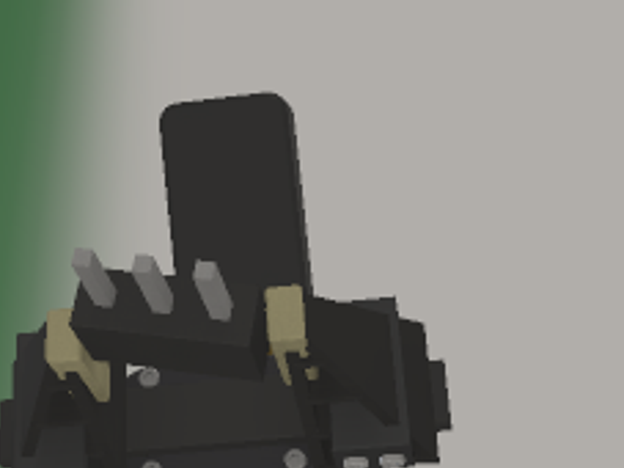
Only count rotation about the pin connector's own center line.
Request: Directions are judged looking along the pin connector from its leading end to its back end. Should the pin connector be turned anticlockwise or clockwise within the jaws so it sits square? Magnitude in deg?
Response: anticlockwise, 12.9°

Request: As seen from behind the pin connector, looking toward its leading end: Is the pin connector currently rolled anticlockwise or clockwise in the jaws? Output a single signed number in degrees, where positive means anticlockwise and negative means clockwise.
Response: 12.9

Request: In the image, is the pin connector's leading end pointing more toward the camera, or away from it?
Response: toward
